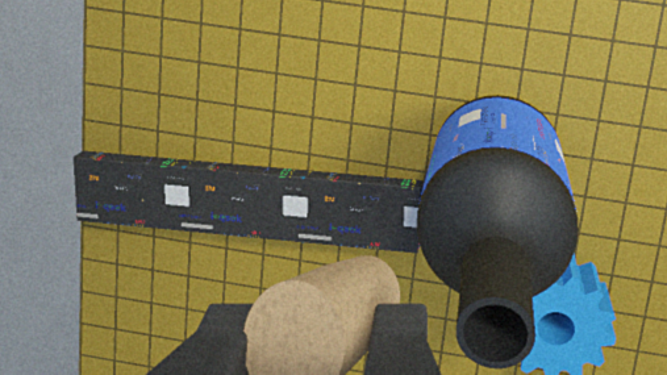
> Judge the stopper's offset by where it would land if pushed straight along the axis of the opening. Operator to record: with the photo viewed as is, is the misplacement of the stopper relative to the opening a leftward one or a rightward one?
Leftward
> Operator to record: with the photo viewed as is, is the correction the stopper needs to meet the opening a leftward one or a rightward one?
Rightward
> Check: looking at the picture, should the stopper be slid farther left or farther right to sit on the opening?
Farther right
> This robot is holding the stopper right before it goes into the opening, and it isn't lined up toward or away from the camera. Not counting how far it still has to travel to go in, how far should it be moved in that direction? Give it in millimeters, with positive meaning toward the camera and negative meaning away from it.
-31.5 mm
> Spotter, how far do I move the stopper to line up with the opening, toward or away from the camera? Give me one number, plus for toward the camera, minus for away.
-31.5 mm
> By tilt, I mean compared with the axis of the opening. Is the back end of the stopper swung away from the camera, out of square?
No
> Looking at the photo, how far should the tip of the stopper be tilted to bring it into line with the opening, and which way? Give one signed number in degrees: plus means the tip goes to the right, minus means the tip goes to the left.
-14.7°
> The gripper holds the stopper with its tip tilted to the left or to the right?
The tip is tilted to the right.
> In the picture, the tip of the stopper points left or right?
right
